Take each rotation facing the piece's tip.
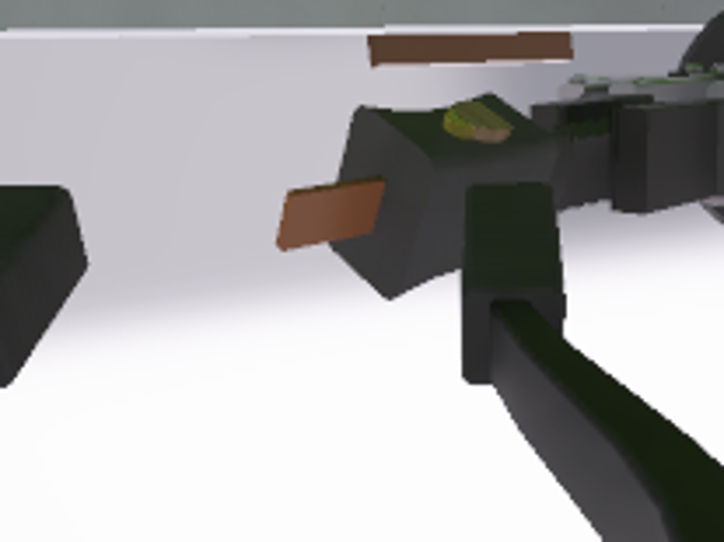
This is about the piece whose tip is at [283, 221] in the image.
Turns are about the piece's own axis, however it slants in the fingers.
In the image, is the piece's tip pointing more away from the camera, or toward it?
Toward

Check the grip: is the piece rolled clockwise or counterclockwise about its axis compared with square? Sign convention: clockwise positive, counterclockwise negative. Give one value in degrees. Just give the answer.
25.3

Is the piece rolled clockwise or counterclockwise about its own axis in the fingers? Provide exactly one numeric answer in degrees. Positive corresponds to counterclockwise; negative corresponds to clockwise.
-25.3
